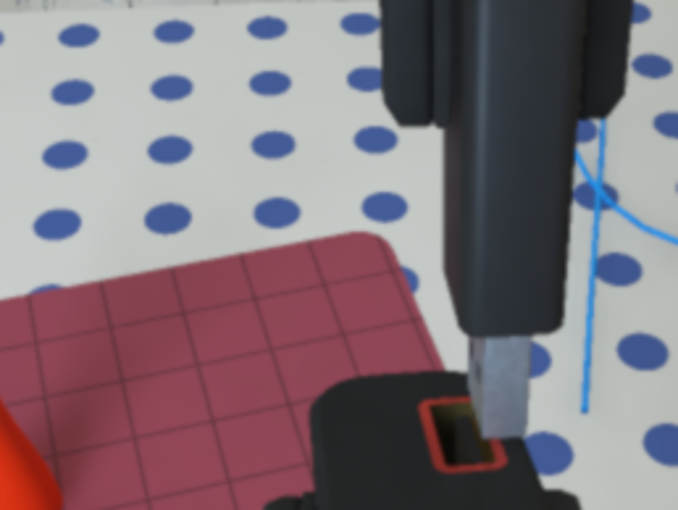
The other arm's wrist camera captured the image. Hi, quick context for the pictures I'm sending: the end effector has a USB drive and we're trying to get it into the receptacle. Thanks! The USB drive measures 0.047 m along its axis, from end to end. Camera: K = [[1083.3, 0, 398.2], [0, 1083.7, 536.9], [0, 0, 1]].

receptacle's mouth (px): (461, 432)
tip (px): (495, 409)
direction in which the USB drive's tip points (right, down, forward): [0.02, 0.82, 0.58]
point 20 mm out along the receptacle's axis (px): (463, 235)
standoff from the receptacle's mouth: 0.2 mm
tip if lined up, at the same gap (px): (461, 431)
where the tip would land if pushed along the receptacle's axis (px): (495, 411)
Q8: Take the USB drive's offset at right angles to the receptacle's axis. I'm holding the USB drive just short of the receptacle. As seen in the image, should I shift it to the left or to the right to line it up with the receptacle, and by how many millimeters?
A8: To the left, 3.4 mm
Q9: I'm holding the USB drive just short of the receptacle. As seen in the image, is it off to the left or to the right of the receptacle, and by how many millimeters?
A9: To the right, 3.4 mm
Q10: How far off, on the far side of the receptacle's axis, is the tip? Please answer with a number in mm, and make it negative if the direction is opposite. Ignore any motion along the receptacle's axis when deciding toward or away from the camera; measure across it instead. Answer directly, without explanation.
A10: 4.5
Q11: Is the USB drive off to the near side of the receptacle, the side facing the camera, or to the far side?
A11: far
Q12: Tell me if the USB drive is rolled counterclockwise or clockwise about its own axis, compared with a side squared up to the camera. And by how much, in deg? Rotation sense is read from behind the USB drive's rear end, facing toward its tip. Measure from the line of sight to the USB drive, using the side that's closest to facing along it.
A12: counterclockwise, 9 degrees
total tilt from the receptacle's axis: 0 degrees
